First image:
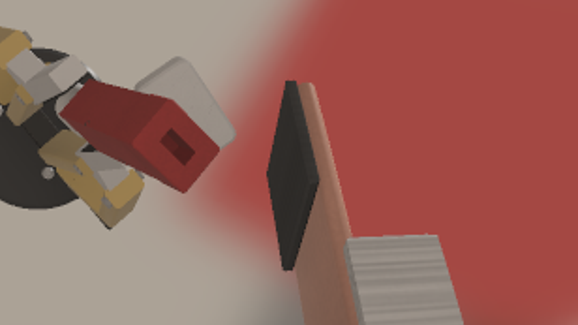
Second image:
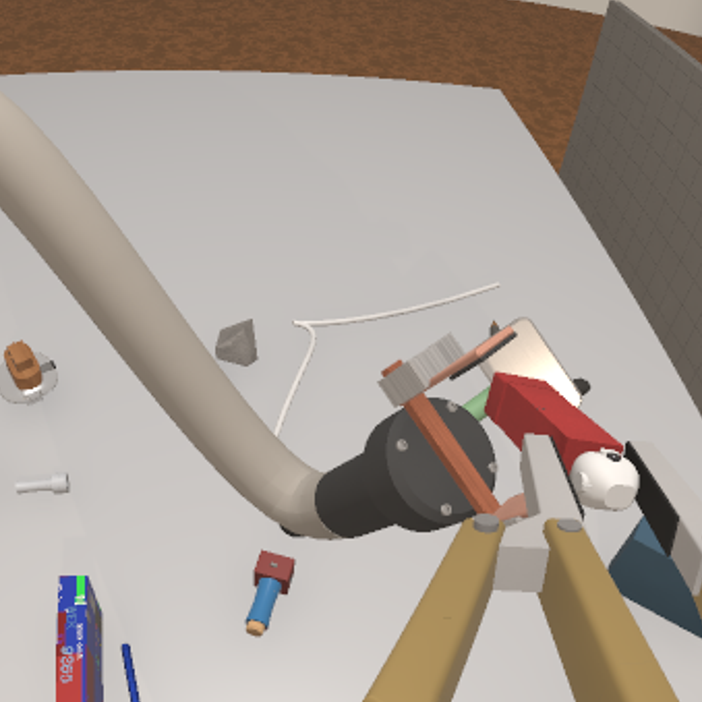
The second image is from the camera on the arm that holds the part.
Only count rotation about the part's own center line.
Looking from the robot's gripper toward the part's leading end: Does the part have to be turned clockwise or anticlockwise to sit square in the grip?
Anticlockwise

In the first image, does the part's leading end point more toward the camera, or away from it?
Toward
